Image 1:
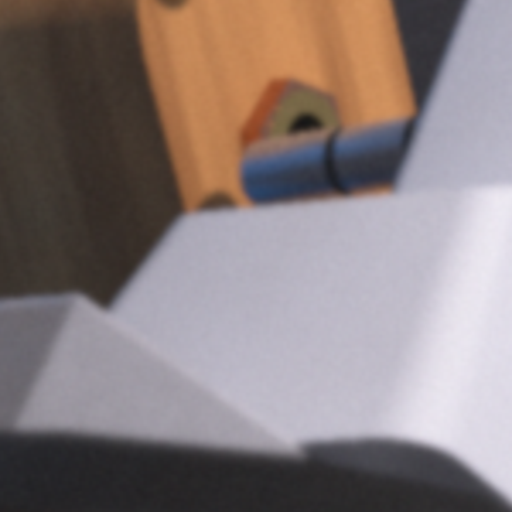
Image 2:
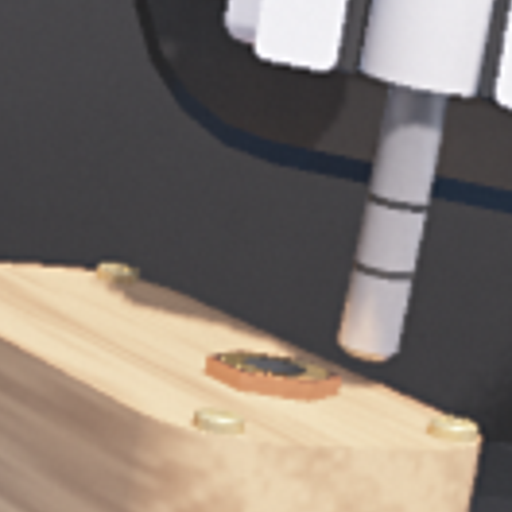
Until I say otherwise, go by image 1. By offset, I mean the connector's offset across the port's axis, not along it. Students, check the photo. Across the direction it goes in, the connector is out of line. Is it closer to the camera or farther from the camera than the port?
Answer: Closer
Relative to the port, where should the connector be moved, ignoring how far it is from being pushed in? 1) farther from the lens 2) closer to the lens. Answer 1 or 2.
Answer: 1
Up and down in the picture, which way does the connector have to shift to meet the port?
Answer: Up
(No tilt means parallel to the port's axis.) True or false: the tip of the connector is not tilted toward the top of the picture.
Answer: True
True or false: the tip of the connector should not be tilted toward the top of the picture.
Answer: False
